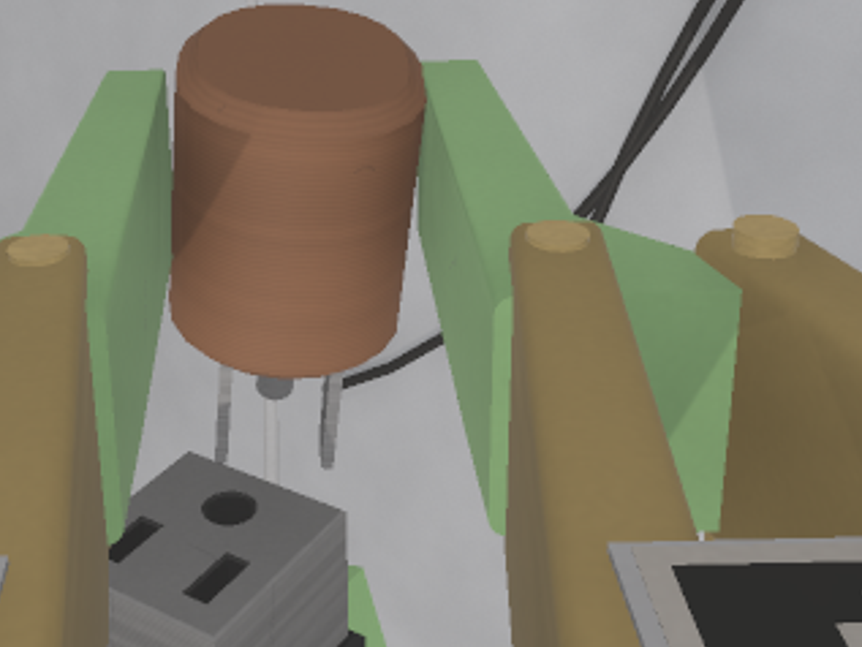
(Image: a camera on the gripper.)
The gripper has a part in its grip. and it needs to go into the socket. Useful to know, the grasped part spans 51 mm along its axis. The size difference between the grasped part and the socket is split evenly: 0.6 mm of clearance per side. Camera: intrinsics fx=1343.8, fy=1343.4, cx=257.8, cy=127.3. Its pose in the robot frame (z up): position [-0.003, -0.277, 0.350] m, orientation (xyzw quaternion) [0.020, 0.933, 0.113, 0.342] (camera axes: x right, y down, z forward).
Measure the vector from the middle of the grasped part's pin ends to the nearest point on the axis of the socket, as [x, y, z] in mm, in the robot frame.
[-1.6, 1.4, 16.5]
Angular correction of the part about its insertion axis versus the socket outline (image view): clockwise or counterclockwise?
clockwise
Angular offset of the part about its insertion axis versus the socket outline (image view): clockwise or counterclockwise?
counterclockwise
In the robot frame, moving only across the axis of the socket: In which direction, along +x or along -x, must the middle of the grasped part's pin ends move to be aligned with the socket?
-x
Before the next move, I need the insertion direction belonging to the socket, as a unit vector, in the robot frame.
[0.16, 0.99, -0.07]
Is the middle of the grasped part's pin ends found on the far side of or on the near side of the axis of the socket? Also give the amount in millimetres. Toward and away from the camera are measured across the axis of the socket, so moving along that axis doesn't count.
Far side, 13.5 mm
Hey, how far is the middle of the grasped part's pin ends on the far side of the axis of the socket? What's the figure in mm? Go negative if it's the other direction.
13.5
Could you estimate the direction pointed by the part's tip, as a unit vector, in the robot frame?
[0.32, 0.94, -0.13]
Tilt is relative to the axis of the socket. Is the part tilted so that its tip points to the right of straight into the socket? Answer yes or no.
no
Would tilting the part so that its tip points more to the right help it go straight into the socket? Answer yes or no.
yes
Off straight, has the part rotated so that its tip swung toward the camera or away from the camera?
Away from the camera
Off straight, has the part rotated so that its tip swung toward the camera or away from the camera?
Away from the camera
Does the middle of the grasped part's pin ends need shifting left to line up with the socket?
Yes
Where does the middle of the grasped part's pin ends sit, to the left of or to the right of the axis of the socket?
Right
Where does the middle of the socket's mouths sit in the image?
(199, 534)
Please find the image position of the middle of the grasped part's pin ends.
(274, 421)
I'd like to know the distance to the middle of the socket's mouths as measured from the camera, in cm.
16.5 cm
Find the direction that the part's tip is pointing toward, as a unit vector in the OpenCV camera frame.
[-0.05, 0.87, 0.48]
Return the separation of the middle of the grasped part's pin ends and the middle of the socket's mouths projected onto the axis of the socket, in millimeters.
6.1 mm
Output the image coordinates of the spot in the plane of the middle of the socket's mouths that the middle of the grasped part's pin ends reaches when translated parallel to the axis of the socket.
(275, 462)
